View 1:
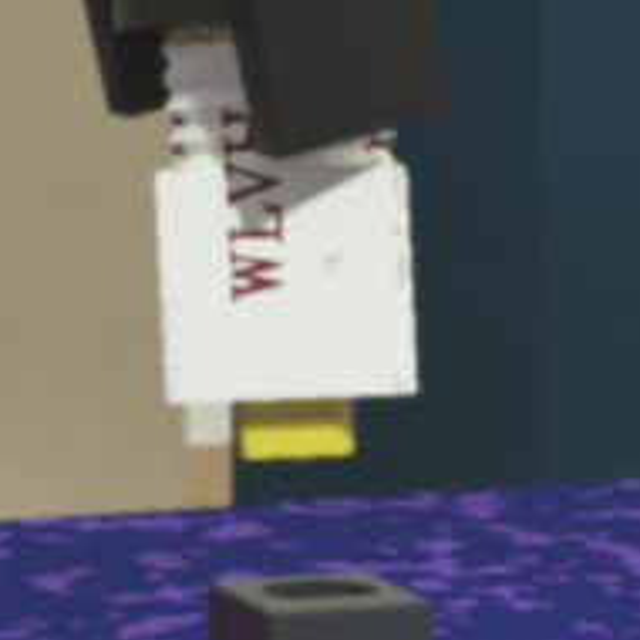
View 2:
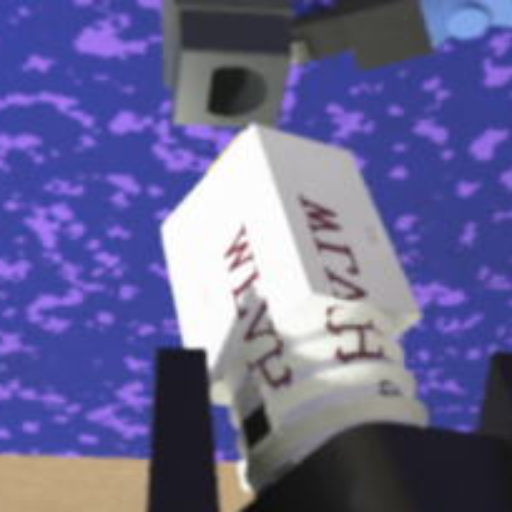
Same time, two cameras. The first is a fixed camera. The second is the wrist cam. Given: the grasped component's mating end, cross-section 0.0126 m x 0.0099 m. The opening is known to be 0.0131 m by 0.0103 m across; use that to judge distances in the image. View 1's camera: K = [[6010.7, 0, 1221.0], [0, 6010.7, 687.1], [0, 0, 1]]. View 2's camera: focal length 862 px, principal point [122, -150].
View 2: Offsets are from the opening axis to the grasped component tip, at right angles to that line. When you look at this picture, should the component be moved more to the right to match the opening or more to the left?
left
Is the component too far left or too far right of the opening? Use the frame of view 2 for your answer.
right
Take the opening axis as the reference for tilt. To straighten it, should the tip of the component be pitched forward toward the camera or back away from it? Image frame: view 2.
The tip should be pitched back away from the camera.
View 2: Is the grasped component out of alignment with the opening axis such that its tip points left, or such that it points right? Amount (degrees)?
left, 9°
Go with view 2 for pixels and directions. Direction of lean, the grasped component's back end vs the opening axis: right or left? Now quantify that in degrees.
right, 9°
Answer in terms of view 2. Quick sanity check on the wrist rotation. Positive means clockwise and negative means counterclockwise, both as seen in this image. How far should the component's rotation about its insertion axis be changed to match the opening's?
-27°
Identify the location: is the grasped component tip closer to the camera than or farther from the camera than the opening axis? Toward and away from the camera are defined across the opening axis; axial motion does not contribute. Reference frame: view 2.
closer
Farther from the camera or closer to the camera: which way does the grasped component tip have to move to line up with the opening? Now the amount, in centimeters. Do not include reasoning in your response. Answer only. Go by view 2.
farther, 0.27 cm
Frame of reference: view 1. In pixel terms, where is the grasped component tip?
[296, 455]
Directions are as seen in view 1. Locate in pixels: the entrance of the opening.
[320, 591]
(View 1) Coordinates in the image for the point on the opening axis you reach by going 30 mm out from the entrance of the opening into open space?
[322, 325]
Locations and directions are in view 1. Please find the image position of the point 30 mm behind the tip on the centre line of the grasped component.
[282, 185]
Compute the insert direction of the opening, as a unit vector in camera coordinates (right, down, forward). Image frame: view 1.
[-0.04, 0.98, 0.20]
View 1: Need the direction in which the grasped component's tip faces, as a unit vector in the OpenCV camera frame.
[0.04, 1.00, 0.06]
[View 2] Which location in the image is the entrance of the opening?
[230, 92]
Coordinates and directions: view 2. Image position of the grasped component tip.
[243, 154]
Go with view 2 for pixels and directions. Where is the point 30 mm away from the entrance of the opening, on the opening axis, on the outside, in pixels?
[248, 249]
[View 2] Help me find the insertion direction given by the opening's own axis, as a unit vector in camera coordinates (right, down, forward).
[0.02, -0.53, 0.85]
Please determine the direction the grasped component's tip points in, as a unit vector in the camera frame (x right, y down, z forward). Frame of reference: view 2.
[-0.14, -0.54, 0.83]
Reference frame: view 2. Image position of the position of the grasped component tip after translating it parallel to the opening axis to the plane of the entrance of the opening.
[234, 81]
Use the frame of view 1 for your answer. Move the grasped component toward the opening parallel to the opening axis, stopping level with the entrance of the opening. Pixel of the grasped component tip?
[295, 591]
